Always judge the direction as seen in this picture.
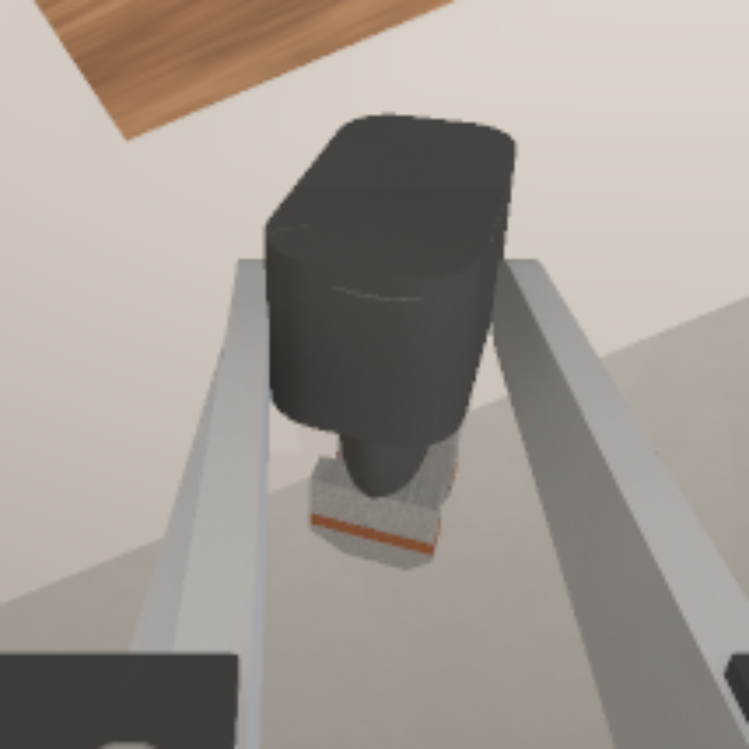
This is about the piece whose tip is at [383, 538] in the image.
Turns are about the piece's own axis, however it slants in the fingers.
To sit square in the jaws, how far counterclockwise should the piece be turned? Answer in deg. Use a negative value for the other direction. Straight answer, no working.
20
